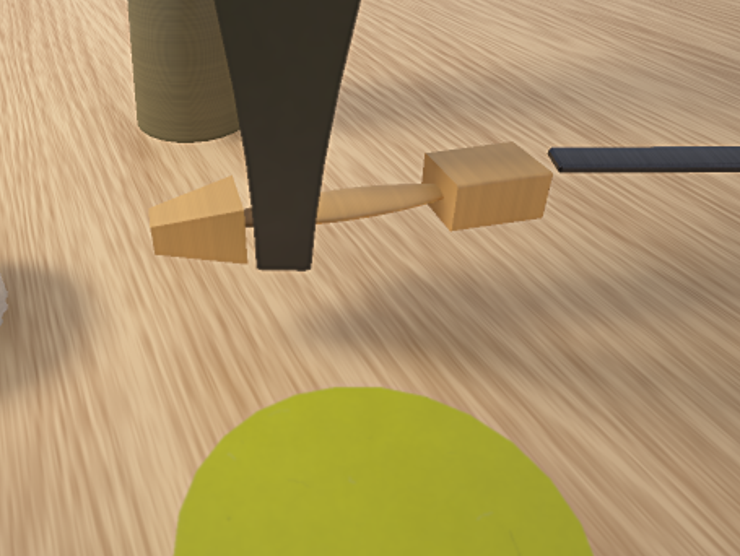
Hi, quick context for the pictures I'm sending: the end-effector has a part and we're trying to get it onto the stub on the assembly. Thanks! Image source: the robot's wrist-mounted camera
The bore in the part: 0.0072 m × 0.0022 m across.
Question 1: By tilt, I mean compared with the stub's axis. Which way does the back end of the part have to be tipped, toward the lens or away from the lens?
Away from the lens
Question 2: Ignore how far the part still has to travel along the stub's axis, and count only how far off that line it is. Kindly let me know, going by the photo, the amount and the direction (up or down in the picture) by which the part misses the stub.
Down, 3.2 mm
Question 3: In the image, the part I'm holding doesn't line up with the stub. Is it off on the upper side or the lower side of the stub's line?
lower
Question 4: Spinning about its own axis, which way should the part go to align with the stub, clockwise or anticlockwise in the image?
It should go clockwise.
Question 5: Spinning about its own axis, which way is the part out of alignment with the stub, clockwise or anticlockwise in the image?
It's out anticlockwise.
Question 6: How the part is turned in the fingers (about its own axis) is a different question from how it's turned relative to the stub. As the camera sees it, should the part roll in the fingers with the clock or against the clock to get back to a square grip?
with the clock
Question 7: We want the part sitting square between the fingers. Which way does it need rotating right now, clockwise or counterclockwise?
It needs rotating clockwise, by 5°.
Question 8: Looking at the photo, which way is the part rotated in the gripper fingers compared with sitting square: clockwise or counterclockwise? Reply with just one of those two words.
counterclockwise
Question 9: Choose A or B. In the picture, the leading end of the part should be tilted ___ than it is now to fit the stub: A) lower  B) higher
A
